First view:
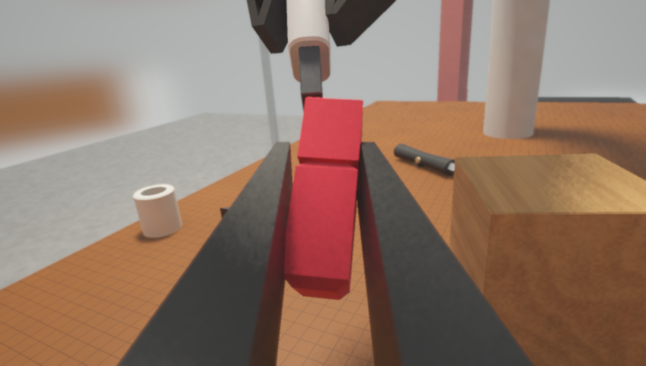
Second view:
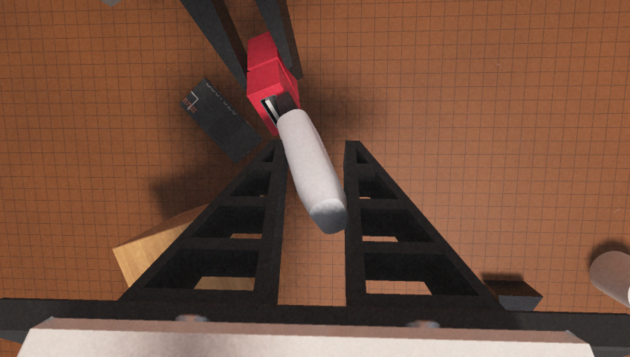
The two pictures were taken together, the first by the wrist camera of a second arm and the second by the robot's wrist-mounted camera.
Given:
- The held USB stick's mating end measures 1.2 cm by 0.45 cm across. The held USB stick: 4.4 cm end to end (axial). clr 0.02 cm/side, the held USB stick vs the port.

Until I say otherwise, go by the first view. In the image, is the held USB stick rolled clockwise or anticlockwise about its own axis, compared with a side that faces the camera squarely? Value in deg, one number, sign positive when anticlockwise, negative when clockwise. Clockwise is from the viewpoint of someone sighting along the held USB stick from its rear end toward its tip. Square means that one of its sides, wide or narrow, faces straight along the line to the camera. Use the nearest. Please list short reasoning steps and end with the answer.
Across its tip, its midline runs from (302, 110) to (323, 108)
Square to the camera, that would run from (302, 110) to (323, 109)
So it's rolled about 2° clockwise
Answer: -2

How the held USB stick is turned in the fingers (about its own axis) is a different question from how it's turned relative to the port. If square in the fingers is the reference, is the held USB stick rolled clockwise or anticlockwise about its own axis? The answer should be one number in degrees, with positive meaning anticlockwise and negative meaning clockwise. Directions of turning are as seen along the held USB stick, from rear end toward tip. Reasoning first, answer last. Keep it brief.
Across its tip, its midline runs from (302, 110) to (323, 108)
Square in the fingers, that would run from (304, 112) to (322, 106)
So it's rolled about 24° anticlockwise
Answer: 24

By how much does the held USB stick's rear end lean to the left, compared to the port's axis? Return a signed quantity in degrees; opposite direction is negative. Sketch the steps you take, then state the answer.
Tip at (313, 109)
20 mm back along its center line: (309, 35)
If it were straight, that would be at (323, 36)
The difference has a component of 14.2 px to the left
At about 4.28 px/mm, that's 14.2 / 4.28 = 3.3 mm
Its rear end leans asin(3.3 / 20) = 9° that way, so its tip points to the right
Answer: 9

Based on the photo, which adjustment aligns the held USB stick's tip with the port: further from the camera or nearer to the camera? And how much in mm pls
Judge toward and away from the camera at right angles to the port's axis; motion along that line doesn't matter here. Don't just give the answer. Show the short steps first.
The first view: tip at (313, 109), port at (336, 122)
The second view: tip at (290, 108), port at (276, 112)
Let g be the gap along the axis, d the offset away from the first view's camera, and s the offset to the right in the first view
s ≈ -5.3 mm
In the first view it looks 2.2 mm out along the axis: 0.86 g - 0.51 d - 0.02 s = 2.2
In the second view it looks -1.1 mm out along the axis: 0.63 g + 0.67 d + 0.39 s = -1.1
Solving: g = 2.1 mm, d = -0.5 mm
Answer: further, 0.5 mm
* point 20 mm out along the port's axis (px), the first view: (344, 48)
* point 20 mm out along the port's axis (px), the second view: (279, 157)
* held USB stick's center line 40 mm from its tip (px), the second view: (325, 202)
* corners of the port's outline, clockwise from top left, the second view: (260, 100), (274, 95), (290, 122), (277, 127)
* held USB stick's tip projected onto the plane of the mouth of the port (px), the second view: (289, 103)
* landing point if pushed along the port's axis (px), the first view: (312, 118)

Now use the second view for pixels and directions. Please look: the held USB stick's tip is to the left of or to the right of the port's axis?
right

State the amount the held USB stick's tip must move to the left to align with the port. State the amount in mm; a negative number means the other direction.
4.4

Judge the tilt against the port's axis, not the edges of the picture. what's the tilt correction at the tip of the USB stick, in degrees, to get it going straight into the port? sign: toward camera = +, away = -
+4°

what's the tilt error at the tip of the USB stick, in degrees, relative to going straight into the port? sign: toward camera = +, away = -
-4°

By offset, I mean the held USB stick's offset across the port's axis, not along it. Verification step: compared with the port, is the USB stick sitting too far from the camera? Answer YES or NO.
NO
